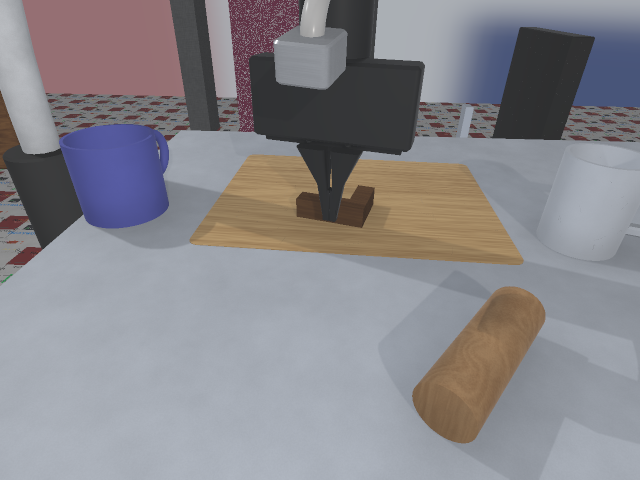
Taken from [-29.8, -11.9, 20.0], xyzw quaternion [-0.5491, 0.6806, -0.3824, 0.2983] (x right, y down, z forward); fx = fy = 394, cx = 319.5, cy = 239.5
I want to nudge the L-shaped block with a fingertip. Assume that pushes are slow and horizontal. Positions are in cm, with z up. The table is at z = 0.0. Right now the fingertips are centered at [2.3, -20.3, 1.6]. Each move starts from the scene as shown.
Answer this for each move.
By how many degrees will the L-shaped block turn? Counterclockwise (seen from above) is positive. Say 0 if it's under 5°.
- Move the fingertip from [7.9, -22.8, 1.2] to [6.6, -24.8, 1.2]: -17
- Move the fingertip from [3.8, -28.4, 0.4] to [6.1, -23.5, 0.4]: 9
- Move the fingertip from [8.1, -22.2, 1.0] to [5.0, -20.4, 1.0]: 23
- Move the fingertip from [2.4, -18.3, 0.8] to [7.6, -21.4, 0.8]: -36
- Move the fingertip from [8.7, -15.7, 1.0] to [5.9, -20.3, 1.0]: 7
